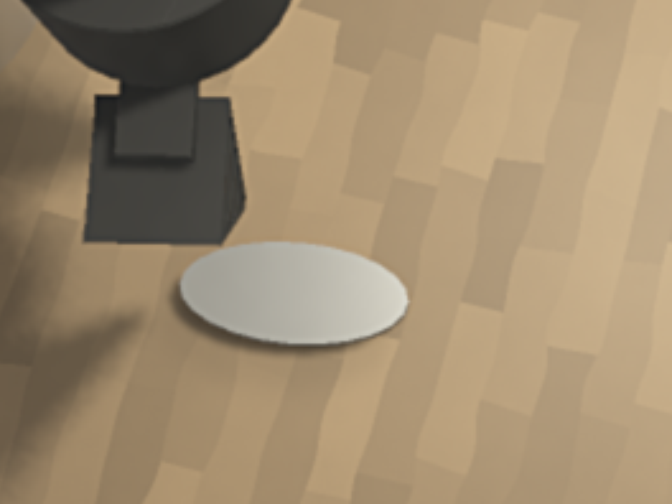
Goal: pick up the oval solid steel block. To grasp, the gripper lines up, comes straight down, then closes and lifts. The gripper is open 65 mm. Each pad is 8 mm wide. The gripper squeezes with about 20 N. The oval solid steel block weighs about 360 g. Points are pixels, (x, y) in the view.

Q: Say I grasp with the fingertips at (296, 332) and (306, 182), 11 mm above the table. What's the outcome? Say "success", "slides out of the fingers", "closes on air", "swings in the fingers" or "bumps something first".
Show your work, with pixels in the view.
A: Way in: a finger hits the oval solid steel block at (304, 332).
Answer: bumps something first
